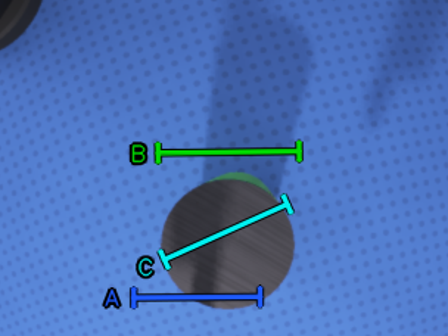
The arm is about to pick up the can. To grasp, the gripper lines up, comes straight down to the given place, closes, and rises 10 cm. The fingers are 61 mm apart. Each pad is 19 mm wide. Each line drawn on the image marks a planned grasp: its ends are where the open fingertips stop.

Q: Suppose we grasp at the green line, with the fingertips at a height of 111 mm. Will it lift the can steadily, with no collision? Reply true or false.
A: false
